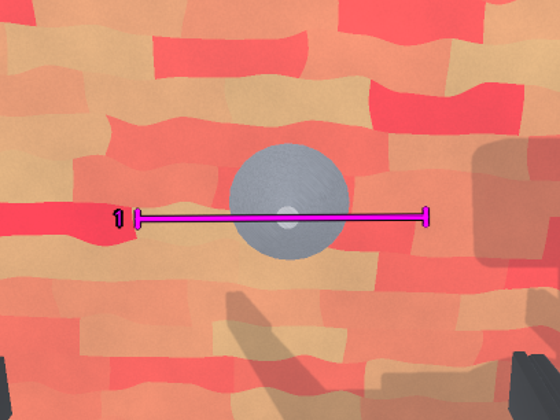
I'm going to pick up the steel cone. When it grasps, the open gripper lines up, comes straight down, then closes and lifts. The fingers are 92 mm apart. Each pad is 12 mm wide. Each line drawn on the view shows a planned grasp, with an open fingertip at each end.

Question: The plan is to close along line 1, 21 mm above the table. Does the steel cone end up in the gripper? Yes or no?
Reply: No
